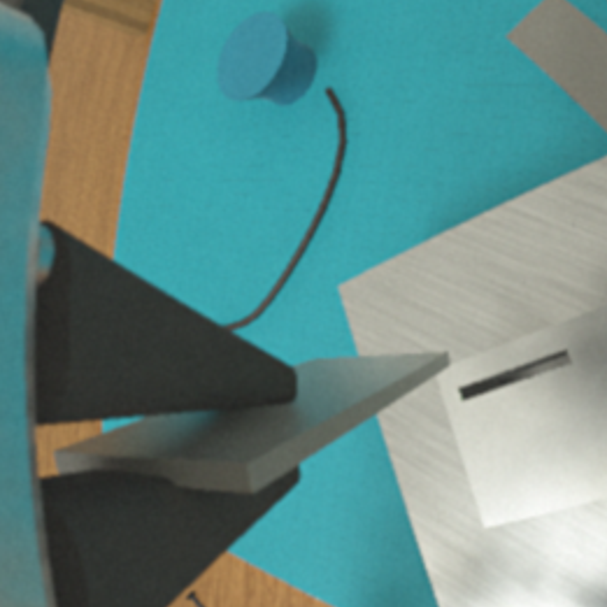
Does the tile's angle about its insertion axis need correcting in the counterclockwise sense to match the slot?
Yes.

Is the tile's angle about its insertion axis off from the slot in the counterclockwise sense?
No.

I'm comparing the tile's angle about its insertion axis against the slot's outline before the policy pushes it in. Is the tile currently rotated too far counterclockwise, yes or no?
No.

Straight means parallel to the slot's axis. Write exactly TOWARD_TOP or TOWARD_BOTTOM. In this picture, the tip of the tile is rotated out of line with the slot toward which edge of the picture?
TOWARD_TOP

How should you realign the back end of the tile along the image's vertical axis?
Tilt it up

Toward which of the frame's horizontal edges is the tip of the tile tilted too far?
Toward the top edge

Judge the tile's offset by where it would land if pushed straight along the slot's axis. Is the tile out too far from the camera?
Yes

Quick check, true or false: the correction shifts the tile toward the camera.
True

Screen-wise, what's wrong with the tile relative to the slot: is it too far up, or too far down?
It's too far up on the screen.

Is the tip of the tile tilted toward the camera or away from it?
away

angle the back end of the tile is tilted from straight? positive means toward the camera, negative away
+10°

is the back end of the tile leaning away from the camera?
no
